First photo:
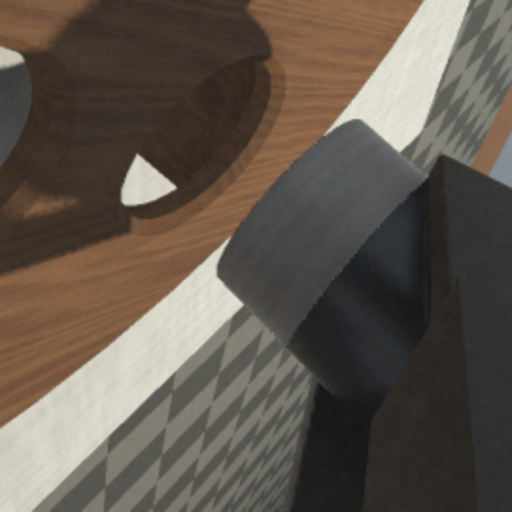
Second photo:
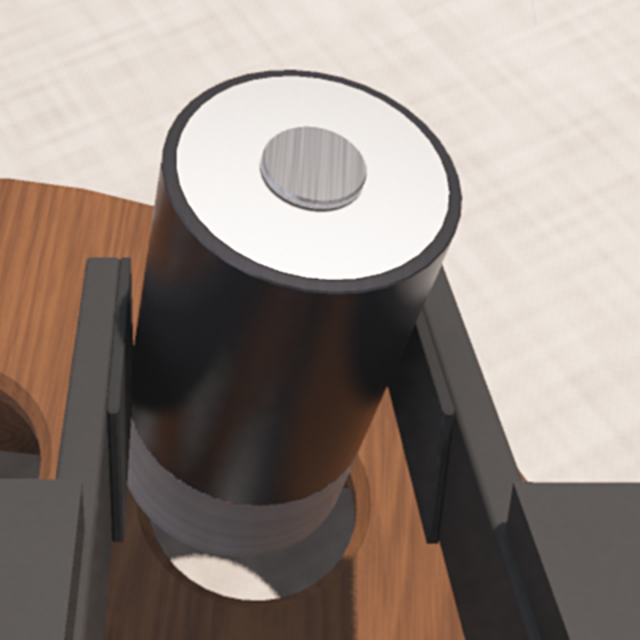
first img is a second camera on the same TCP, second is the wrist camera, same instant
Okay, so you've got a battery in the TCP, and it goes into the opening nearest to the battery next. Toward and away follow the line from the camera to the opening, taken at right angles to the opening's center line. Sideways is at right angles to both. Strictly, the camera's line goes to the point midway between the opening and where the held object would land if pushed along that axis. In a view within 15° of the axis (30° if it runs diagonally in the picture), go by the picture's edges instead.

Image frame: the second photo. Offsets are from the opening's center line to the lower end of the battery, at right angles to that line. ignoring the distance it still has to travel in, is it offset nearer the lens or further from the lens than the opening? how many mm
nearer the lens, 3.3 mm
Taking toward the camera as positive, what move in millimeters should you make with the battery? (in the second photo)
-3.3 mm
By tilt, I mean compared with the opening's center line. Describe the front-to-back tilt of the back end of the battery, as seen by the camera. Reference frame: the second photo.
Leaning away from the camera
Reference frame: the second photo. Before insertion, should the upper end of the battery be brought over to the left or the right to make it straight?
left
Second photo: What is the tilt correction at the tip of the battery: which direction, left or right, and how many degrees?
Right, 6°
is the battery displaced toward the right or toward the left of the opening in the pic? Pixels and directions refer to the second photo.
toward the left
